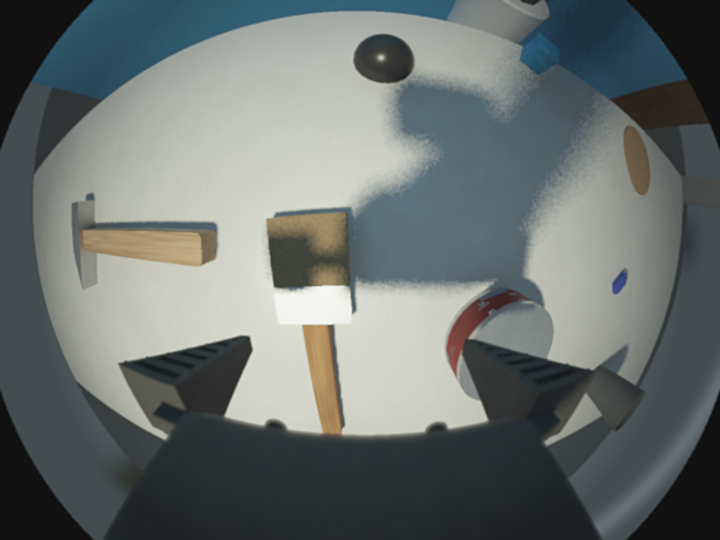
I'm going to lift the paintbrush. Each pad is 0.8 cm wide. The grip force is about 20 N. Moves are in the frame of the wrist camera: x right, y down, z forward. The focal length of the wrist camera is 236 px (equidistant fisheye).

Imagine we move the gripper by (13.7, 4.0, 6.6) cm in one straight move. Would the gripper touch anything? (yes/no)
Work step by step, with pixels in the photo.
Path of the gripper's tip: (357, 350) to (514, 356)
Height above the table: 6.3 cm to 0.9 cm
After 8.2 cm, a finger hits the can at (528, 353).
Answer: yes
